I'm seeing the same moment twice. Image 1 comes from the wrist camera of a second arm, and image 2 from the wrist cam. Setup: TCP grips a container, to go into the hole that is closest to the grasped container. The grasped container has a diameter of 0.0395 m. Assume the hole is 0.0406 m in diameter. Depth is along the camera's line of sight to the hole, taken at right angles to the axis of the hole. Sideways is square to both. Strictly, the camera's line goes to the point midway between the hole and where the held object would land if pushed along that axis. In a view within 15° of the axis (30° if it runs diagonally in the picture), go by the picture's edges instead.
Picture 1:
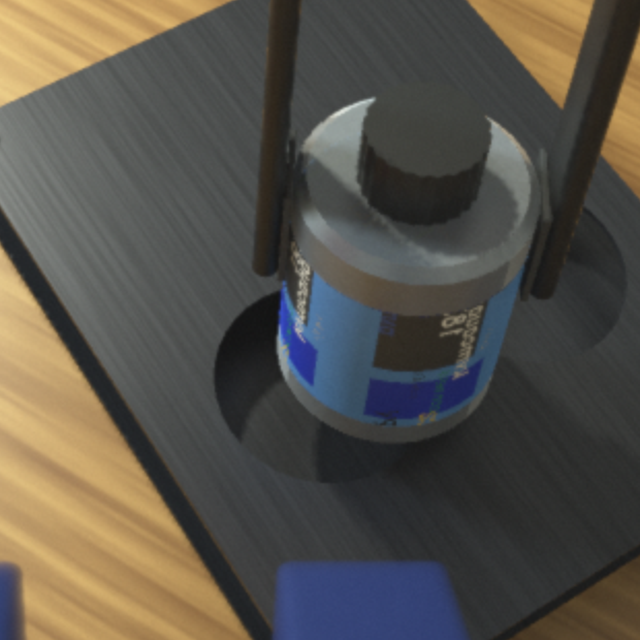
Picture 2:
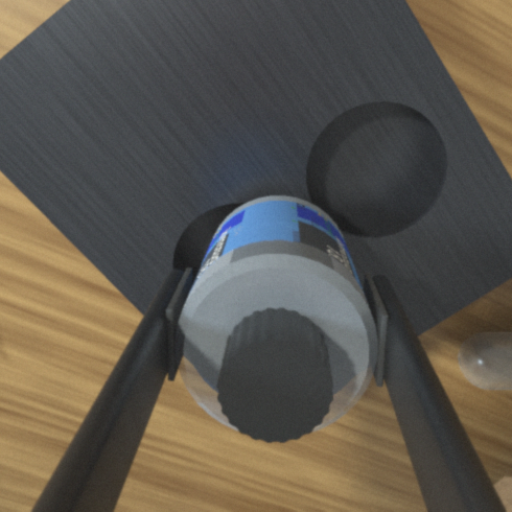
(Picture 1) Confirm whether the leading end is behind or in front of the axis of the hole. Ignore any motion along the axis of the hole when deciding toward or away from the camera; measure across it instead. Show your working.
Picture 1: leading end at [383, 355], hole at [321, 380]
Picture 2: leading end at [278, 260], hole at [241, 266]
Let g be the gap along the axis, d the offset away from picture 1's camera, and s the offset to the right in picture 1
s ≈ 9.1 mm
In picture 1 it looks 8.2 mm out along the axis: 0.44 g + 0.9 d - 0.03 s = 8.2
In picture 2 it looks -1.5 mm out along the axis: 0.47 g - 0.85 d + 0.24 s = -1.5
Solving: g = 4.9 mm, d = 7.0 mm
So: behind
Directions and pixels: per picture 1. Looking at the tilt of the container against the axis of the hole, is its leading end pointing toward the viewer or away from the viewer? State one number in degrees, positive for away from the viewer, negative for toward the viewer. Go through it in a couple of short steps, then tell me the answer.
Leading end at [383, 355]
50 mm back along its center line: [416, 184]
If it were straight, that would be at [439, 218]
The difference has a component of 25.8 px away from the viewer
At about 5.23 px/mm, that's 25.8 / 5.23 = 4.9 mm
Its rear end leans asin(4.9 / 50) = 6° that way, so its leading end points toward the viewer
So: -6
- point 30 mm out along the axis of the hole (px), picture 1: [347, 306]
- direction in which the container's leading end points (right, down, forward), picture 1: [0.01, 0.62, 0.79]
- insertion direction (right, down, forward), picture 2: [-0.06, -0.34, 0.94]
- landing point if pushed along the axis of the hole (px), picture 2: [277, 253]
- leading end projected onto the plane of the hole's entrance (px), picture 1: [379, 367]
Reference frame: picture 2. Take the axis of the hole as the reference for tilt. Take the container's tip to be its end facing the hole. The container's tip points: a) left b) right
b
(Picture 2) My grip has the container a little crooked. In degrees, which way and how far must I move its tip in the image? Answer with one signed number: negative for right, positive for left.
4°
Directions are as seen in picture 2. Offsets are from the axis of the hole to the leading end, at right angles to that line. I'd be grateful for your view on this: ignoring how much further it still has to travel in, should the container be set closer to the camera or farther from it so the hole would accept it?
farther
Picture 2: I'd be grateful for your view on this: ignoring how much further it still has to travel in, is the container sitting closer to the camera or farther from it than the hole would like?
closer
